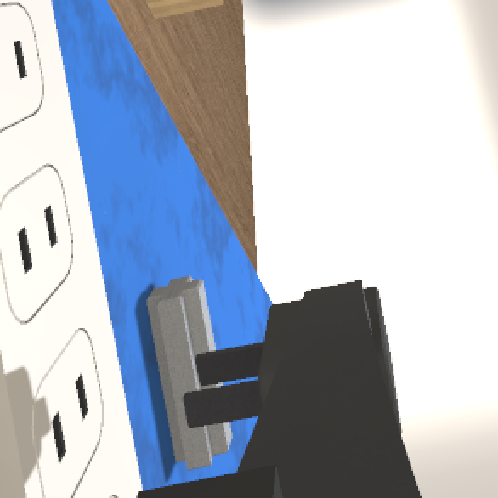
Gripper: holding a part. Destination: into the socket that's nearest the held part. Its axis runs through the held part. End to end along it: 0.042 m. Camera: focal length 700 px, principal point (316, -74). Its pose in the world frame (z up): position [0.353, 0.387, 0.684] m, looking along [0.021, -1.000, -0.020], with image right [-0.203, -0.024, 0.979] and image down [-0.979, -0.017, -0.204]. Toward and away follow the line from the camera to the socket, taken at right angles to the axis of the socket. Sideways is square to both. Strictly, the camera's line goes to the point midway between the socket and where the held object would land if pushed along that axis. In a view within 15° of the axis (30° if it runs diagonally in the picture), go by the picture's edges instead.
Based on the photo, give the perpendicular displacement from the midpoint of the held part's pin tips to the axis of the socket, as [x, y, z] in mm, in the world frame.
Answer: [-0.1, 0.7, 0.0]
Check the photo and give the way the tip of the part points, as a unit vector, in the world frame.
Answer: [0.02, 0.00, -1.00]
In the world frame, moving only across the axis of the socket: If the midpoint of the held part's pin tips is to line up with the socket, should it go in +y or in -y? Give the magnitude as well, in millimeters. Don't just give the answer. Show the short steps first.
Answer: Move down in the image ≈ 0.4 mm, along [-0.86, 0.51, 0.00]
Move away from the camera ≈ -0.6 mm, along [-0.51, -0.86, 0.00]
y: 0.4 × 0.51 + -0.6 × -0.86 = 0.7 mm
Final answer: +y, 0.7 mm
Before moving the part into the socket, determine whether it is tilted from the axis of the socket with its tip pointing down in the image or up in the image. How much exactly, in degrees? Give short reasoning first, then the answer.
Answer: Tip at (191, 389)
30 mm back along its center line: (332, 364)
If it were straight, that would be at (332, 362)
The difference has a component of 2.3 px down in the image
At about 5.65 px/mm, that's 2.3 / 5.65 = 0.4 mm
Its rear end leans asin(0.4 / 30) = 1° that way, so its tip points up in the image
Final answer: Up, 1 deg
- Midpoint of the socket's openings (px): (71, 415)
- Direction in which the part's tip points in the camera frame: [-0.98, 0.19, 0.02]
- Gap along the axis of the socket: 25.7 mm
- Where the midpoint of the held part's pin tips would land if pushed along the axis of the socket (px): (72, 413)
